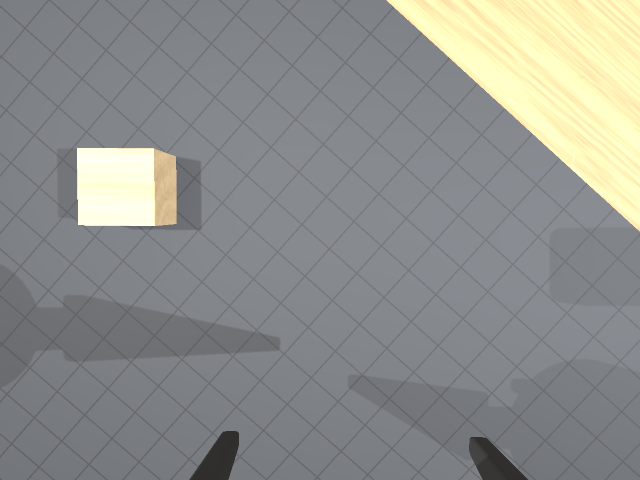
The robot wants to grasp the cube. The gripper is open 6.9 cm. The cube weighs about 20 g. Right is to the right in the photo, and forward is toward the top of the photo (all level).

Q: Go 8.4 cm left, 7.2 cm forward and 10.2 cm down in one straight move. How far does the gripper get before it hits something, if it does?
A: About 12.1 cm
